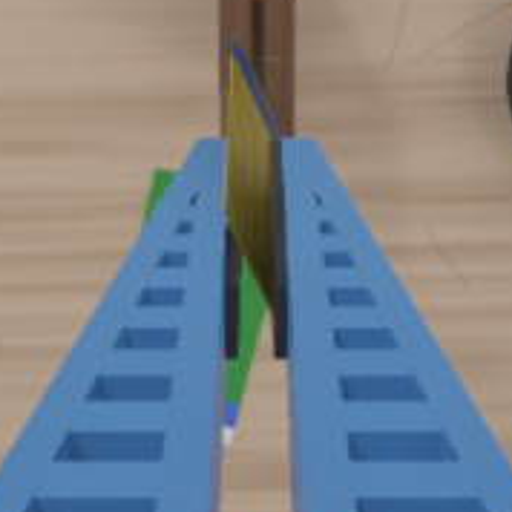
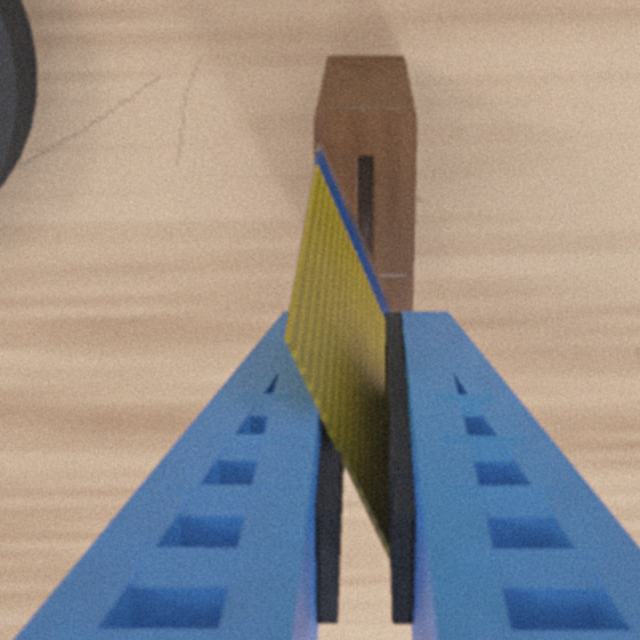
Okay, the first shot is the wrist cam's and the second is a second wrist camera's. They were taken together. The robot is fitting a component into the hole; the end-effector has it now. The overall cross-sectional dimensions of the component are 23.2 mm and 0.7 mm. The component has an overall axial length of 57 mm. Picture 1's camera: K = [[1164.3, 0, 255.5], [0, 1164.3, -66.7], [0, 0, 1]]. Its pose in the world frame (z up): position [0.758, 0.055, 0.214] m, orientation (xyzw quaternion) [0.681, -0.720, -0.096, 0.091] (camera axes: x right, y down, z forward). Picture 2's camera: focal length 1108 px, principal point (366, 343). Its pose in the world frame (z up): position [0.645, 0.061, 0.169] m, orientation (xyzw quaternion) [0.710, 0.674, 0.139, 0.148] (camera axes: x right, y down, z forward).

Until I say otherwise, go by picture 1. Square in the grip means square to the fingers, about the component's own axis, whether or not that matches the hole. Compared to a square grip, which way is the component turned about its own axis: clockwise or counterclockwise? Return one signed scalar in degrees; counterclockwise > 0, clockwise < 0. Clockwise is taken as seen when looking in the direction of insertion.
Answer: 22.4
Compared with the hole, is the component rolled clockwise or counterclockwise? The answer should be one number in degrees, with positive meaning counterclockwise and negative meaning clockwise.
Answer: 22.4
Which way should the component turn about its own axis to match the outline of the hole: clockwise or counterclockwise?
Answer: Clockwise
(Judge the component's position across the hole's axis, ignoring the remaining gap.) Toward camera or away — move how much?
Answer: 3.3 mm toward the camera.
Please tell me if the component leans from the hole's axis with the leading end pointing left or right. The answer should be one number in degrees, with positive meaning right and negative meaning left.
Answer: 0.0
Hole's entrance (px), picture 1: (256, 72)
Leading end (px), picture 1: (262, 95)
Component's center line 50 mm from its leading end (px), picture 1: (264, 264)
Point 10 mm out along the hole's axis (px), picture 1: (257, 97)
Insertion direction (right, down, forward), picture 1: [0.00, -0.26, 0.96]
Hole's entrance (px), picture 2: (365, 255)
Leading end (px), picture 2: (358, 232)
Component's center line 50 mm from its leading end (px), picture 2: (353, 431)
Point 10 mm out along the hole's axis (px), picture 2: (364, 284)
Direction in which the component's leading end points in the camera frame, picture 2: [0.00, -0.40, 0.92]
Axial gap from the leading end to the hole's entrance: 1.3 mm
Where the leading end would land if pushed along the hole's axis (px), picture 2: (358, 229)
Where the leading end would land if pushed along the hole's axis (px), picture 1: (262, 91)
